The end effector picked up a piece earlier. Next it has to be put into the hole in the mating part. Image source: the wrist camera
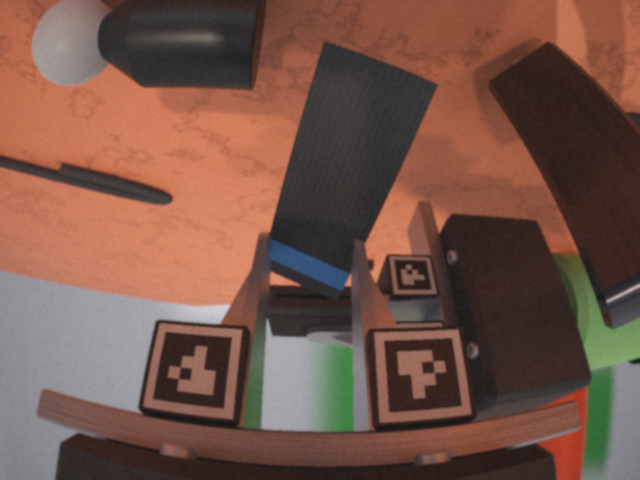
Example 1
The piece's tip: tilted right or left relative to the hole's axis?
left
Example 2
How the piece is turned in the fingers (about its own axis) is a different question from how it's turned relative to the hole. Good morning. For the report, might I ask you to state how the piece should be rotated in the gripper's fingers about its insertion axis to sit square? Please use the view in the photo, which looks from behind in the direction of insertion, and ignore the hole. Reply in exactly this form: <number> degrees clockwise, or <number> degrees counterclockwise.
17 degrees counterclockwise
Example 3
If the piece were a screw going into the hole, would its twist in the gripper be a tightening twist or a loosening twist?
It would be a tightening twist of 17 degrees.
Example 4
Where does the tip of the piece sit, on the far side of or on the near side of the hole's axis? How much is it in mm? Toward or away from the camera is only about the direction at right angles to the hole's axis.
near side, 3.5 mm
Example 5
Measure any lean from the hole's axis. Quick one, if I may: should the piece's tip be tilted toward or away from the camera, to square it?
Away
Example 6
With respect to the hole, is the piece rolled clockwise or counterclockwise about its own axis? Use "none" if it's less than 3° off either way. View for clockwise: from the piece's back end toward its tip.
clockwise
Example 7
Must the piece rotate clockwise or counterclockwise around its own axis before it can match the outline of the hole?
counterclockwise
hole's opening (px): (313, 296)
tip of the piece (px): (298, 283)
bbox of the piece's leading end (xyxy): [262, 266, 336, 300]
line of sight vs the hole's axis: 28°
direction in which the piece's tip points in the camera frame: [-0.28, 0.75, 0.60]
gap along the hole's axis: 13.2 mm
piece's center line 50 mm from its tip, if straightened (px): (291, 104)
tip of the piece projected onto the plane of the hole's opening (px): (300, 307)
